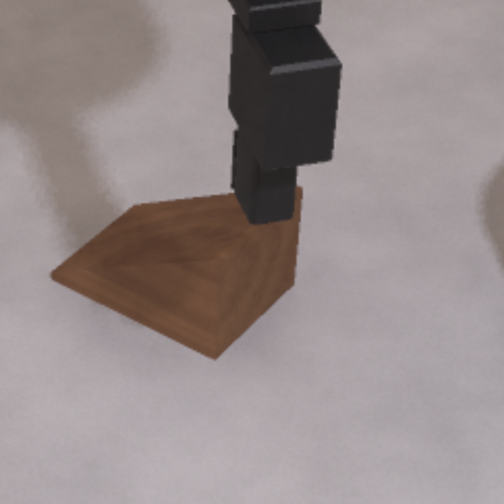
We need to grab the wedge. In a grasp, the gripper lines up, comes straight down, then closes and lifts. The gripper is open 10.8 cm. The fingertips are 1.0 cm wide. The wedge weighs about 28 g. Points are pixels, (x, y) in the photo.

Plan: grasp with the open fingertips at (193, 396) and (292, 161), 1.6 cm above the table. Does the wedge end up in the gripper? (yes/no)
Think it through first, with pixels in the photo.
Way in: clear.
The fingers overlap it by 1.9 cm from their tips.
Width at the pads: 4.3 cm
Once gripped, the pads press on it about 10° from head-on.
Weight: about 28 g
Center of mass: (196, 260), 1.7 cm horizontally from the middle of where it's gripped
The pads can hold that.
Answer: yes
